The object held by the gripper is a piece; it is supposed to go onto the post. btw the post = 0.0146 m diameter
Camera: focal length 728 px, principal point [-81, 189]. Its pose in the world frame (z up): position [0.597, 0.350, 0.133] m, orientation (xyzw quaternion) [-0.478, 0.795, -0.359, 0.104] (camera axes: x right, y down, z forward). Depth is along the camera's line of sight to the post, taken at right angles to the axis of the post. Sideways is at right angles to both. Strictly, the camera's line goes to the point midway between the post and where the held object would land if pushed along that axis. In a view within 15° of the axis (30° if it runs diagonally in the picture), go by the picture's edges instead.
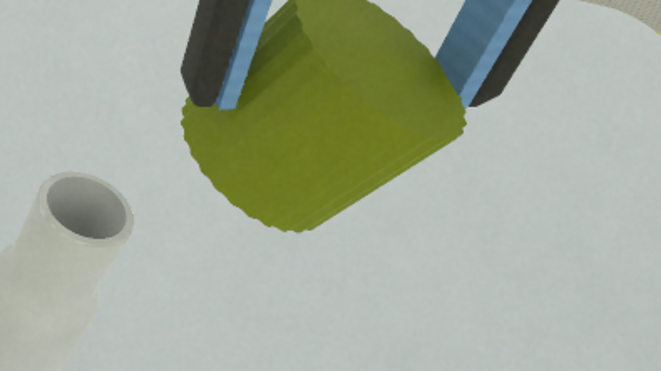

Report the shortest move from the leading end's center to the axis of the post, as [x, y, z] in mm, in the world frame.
[12.4, 8.6, 0.0]
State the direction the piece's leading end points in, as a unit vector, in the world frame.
[0.21, 0.11, -0.97]
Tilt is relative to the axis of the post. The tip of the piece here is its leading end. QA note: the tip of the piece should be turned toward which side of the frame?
Right
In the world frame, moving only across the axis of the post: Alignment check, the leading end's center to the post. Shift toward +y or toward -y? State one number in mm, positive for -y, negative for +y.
-8.6
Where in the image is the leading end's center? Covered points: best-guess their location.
[255, 156]
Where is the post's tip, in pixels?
[86, 206]
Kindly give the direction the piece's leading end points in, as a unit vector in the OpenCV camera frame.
[-0.38, 0.54, 0.76]
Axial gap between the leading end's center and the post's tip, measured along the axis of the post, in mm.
18.9 mm
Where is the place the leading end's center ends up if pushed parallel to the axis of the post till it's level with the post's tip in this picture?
[186, 249]
